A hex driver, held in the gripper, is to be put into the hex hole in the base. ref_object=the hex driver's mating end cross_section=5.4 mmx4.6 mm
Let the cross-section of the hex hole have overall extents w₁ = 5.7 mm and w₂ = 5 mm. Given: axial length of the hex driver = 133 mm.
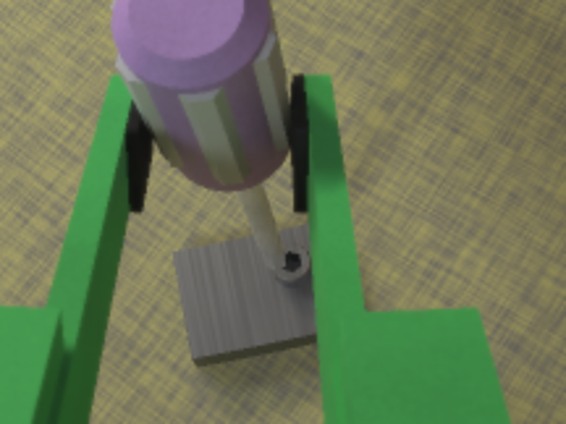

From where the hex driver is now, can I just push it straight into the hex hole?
No. Tilt the hex driver's back end 2° right and 3° farther from the camera, pivoting on its tip. Roll it 11° counterclockwise, as seen from its back end. Shift the hex driver 3.4 mm right and 1.7 mm farther from the camera. Then guide it straight in.
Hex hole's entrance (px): (291, 262)
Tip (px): (276, 261)
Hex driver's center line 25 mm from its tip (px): (265, 231)
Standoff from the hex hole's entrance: 7.7 mm
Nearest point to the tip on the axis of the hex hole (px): (289, 251)
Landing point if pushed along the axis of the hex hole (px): (278, 270)
